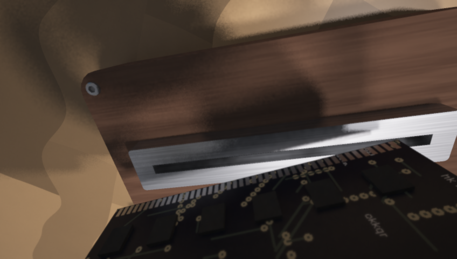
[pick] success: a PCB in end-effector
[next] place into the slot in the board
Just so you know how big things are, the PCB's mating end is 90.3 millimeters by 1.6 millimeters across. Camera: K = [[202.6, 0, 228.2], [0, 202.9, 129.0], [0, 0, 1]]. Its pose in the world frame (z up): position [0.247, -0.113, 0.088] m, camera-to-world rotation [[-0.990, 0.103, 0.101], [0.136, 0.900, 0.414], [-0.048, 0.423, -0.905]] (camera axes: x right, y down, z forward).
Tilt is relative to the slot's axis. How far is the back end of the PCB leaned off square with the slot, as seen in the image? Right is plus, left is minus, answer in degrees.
2°
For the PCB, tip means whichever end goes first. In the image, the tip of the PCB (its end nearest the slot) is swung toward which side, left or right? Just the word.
left
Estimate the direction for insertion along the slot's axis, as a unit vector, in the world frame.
[0.00, 0.00, -1.00]
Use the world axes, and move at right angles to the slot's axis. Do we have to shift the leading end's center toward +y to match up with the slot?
No
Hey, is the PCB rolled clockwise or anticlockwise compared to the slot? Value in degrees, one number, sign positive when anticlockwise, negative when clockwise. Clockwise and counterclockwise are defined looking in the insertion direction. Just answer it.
+8
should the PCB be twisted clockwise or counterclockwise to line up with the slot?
clockwise
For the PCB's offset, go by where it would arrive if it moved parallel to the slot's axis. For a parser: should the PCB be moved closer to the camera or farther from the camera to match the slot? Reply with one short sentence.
It should be moved closer to the camera.
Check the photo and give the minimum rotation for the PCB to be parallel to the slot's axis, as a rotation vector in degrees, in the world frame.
[0, 2, 0]
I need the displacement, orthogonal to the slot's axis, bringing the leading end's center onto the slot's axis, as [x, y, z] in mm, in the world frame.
[-13.2, -2.2, 0.0]
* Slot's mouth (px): [282, 155]
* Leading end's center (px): [245, 179]
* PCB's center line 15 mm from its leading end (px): [249, 217]
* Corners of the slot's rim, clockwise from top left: [152, 165], [432, 134], [429, 144], [156, 173]
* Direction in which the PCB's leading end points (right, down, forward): [0.01, -0.42, 0.91]
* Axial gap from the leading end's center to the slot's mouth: 8 mm
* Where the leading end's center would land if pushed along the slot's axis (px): [244, 164]
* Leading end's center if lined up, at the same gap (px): [287, 169]
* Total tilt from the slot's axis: 2°
